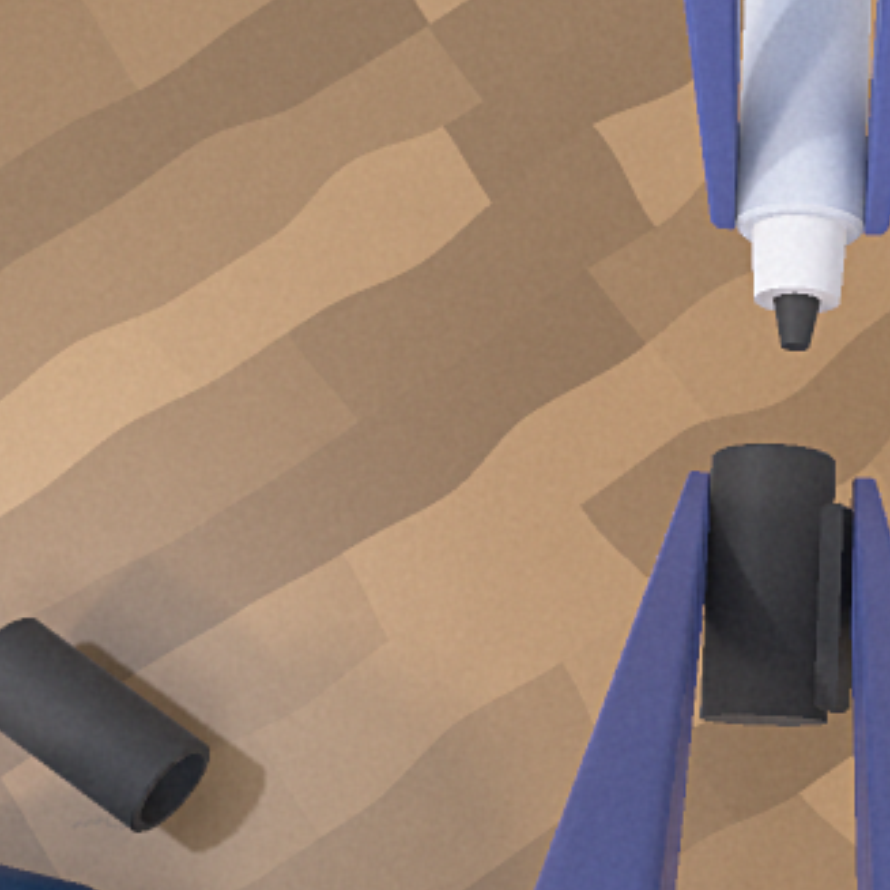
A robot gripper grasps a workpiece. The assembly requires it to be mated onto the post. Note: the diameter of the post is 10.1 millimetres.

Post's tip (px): x=795, y=347
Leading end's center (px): x=773, y=457
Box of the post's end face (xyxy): [781, 343, 809, 351]
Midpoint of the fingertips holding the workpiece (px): x=781, y=503
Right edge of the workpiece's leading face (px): x=835, y=459
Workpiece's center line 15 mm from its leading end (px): x=768, y=593
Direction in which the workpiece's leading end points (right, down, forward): [0.03, -0.98, 0.19]
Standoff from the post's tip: 10.2 mm
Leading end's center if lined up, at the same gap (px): x=791, y=440
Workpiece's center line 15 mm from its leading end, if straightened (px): x=768, y=593
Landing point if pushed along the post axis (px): x=777, y=367
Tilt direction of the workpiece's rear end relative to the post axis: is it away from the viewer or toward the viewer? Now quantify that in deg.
0.0°
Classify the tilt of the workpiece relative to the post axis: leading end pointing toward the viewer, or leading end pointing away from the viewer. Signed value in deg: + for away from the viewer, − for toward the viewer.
0.0
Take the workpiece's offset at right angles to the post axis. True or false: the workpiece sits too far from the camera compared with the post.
True
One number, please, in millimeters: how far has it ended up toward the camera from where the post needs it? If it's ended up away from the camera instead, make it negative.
-8.0 mm
